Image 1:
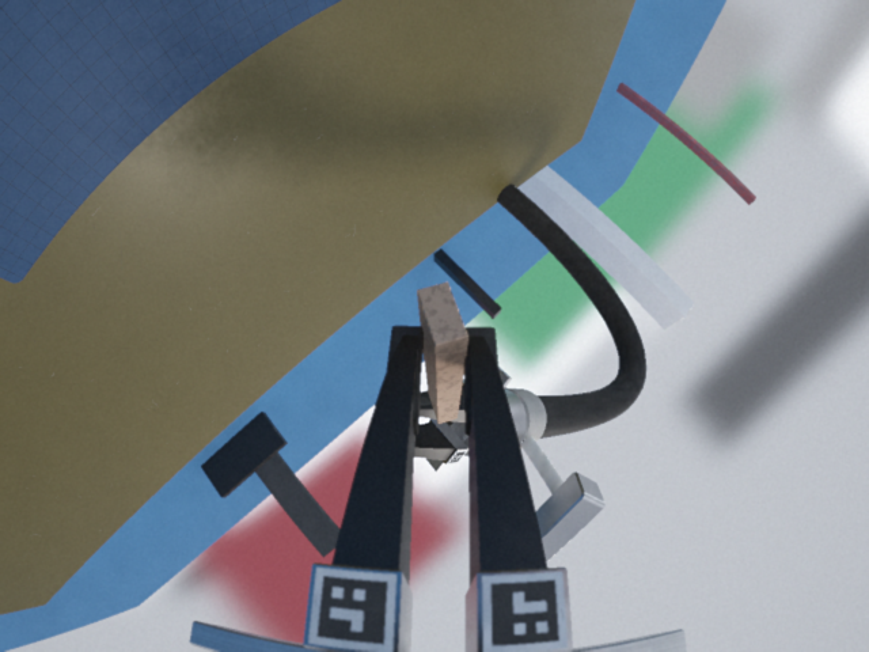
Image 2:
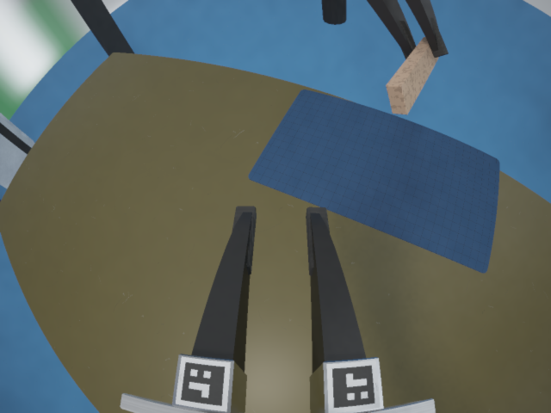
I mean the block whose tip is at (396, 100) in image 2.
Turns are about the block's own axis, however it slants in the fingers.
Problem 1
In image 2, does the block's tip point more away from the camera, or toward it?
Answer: Toward

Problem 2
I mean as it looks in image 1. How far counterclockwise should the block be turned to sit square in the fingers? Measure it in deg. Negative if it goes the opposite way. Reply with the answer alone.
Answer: -18

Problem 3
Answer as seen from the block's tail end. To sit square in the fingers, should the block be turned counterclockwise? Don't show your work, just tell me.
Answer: No
